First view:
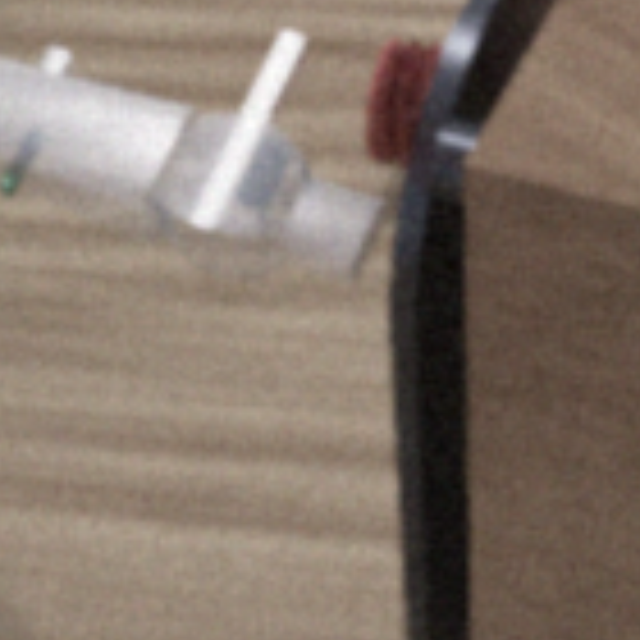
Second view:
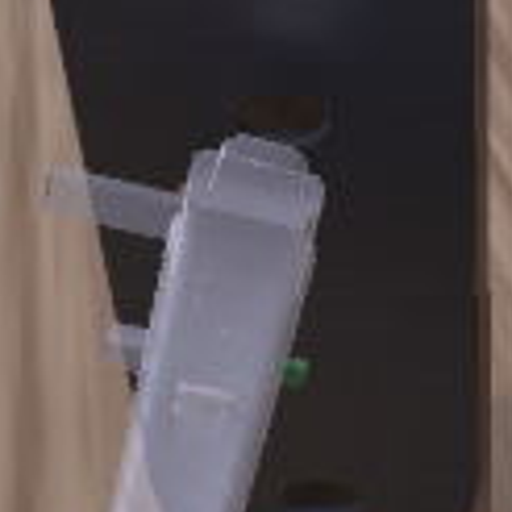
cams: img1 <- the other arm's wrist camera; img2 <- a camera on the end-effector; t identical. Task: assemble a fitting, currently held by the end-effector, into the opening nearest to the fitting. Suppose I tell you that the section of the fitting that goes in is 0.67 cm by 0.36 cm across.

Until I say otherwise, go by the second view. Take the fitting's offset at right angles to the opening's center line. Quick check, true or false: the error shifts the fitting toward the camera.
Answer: True

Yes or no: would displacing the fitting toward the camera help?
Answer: No

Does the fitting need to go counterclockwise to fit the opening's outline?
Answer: Yes

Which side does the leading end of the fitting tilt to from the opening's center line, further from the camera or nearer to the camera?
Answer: further

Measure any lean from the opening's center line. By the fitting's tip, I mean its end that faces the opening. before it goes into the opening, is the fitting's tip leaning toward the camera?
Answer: no

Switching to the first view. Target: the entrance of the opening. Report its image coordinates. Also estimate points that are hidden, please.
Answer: (484, 292)

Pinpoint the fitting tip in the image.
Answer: (368, 243)

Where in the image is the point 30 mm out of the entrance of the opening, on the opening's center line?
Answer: (107, 188)

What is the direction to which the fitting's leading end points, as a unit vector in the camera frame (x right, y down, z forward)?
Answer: [0.93, 0.31, -0.20]

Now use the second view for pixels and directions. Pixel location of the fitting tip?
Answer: (263, 160)

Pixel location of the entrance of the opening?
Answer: (279, 119)

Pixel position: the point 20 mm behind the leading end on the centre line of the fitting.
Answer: (229, 300)

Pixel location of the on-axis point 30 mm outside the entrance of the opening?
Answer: (229, 359)

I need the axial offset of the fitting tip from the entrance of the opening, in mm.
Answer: 8.8

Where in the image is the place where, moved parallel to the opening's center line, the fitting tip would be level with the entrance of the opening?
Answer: (276, 101)

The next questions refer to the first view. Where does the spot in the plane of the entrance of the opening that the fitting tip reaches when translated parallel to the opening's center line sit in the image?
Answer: (484, 274)
